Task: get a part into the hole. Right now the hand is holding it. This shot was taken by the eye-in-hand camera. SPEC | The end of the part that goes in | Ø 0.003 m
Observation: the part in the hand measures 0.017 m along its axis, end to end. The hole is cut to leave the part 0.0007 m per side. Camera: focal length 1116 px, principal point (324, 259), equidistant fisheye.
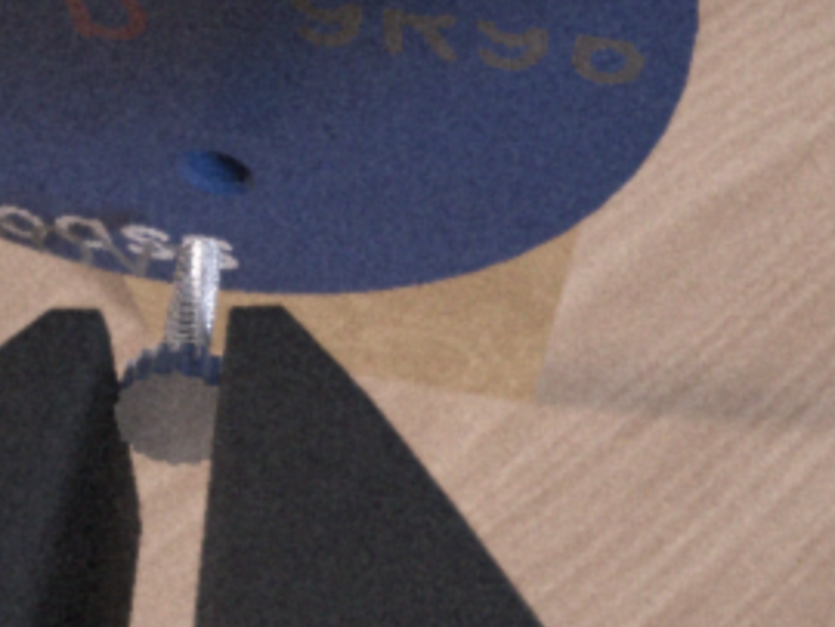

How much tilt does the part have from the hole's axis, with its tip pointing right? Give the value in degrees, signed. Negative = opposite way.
-4
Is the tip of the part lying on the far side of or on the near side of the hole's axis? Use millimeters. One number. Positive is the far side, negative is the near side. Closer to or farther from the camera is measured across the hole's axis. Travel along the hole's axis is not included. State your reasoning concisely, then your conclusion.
Tip at (200, 255), hole at (215, 173)
Gap along the axis ≈ 5.3 mm
Pushed straight in, it lands at (219, 188)
Its miss has a component of 13.6 px to the far side
Scale that way ≈ 7.04 px/mm
Offset = 13.6 / 7.04 = 1.9 mm
Answer: 1.9
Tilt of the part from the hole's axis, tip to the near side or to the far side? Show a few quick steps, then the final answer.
If it were straight, the part would be seen about 65° from end-on
It's seen about 35° from end-on
Its back end leans 65 - 35 = 30° to the near side, so its tip points to the far side
Answer: far side
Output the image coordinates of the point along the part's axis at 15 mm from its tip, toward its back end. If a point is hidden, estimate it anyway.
(178, 403)
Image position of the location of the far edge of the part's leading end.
(195, 272)
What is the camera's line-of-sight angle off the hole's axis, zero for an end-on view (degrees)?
61 degrees
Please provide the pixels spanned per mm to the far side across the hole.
7.2
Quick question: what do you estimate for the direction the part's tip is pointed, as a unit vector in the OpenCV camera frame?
[-0.01, -0.57, 0.82]
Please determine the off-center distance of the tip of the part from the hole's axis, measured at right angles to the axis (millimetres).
2.0 mm
